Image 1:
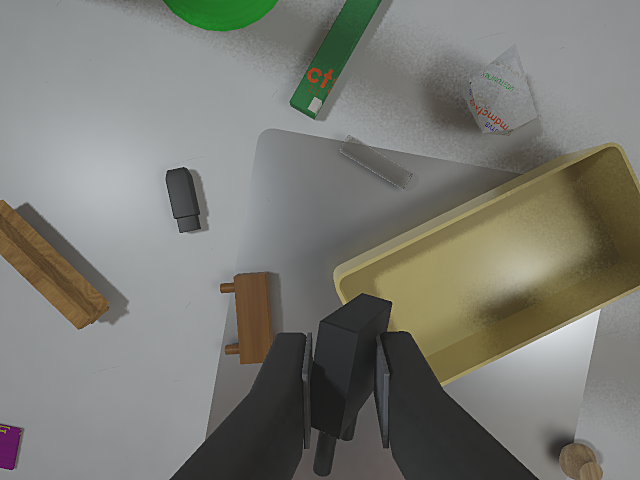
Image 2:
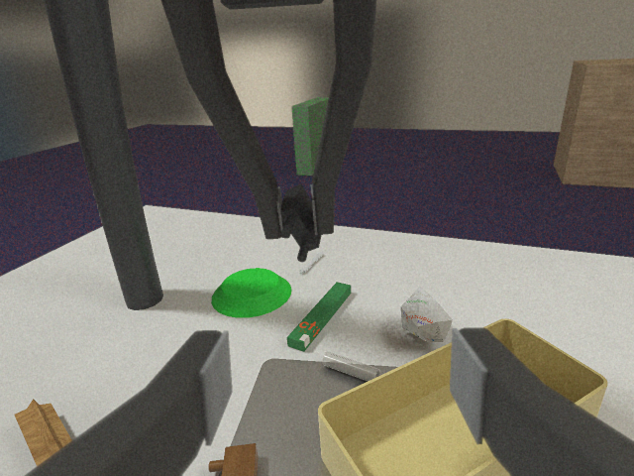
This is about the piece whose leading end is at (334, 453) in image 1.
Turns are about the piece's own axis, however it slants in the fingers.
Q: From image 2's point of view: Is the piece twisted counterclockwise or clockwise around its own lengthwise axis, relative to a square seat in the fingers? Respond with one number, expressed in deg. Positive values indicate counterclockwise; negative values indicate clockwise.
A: 24

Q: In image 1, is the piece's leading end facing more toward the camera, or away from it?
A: away
